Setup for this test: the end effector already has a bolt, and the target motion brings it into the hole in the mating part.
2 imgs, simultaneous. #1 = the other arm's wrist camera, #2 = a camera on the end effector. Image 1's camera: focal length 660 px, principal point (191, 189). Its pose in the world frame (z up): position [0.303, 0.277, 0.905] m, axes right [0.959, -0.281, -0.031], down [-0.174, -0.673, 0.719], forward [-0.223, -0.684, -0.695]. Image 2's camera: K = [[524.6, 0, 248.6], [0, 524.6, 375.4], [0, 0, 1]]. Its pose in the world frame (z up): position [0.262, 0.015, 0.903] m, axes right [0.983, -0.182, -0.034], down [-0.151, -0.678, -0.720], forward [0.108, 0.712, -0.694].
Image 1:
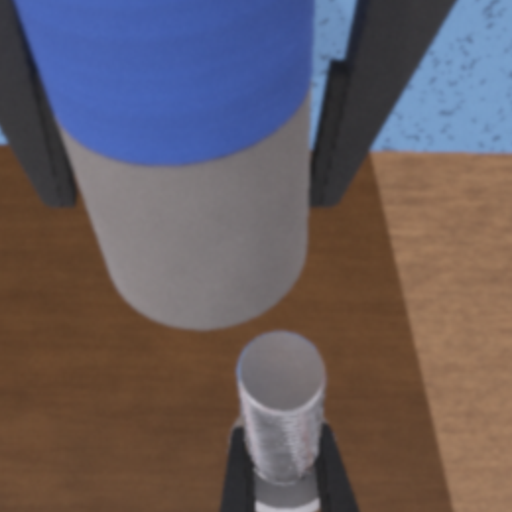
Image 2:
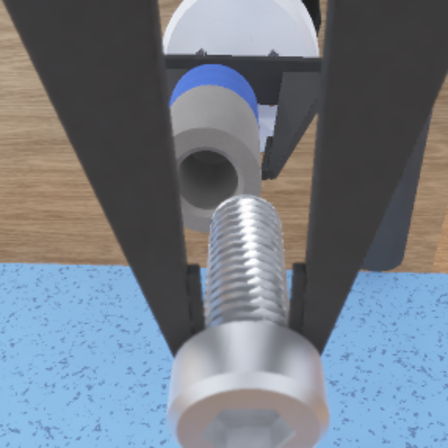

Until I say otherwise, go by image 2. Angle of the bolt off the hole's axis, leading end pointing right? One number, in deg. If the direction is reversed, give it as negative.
0
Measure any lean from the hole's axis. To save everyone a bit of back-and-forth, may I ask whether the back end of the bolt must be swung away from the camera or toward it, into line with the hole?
Toward
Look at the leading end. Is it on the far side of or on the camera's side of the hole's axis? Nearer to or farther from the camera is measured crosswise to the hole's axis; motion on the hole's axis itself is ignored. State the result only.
Camera's side
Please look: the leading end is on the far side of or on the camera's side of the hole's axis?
Camera's side
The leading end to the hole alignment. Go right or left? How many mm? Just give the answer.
Left, 12 mm
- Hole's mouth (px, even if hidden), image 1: (205, 241)
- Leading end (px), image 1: (281, 370)
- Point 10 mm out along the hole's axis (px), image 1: (210, 272)
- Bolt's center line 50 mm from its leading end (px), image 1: (282, 445)
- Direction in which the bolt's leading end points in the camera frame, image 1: [-0.11, -0.63, -0.77]
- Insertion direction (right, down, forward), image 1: [-0.11, -0.67, -0.74]
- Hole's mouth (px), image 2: (207, 184)
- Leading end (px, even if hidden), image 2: (245, 225)
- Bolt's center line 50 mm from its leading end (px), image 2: (247, 360)
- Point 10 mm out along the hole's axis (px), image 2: (205, 198)
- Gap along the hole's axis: 39 mm
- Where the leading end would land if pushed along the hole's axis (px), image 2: (245, 163)
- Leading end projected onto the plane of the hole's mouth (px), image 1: (279, 268)
